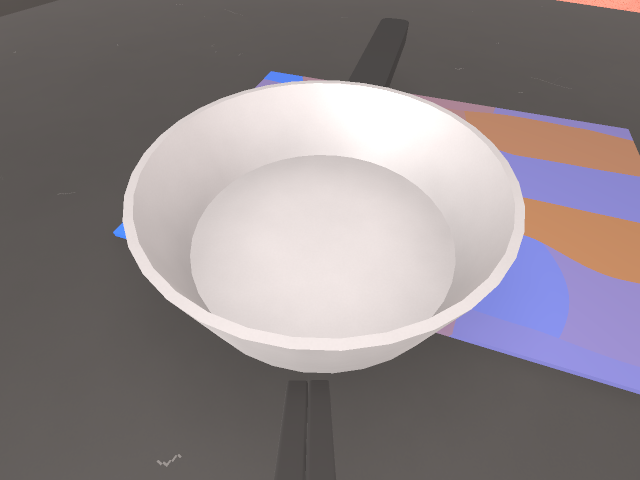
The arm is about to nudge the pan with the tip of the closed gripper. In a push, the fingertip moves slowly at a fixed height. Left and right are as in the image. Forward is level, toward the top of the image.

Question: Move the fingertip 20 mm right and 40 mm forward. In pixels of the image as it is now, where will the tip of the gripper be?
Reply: [365, 288]

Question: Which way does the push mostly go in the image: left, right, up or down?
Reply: up

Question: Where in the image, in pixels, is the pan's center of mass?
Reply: [327, 205]

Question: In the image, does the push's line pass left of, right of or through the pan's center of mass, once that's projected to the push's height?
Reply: Right of it

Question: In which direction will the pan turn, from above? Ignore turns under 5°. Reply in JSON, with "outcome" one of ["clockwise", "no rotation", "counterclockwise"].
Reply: {"outcome": "counterclockwise"}

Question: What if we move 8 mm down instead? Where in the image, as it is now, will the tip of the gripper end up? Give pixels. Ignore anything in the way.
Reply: [309, 415]

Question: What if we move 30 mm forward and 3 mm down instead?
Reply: [310, 315]

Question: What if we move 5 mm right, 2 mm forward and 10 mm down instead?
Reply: [324, 410]

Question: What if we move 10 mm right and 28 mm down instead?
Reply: [339, 429]
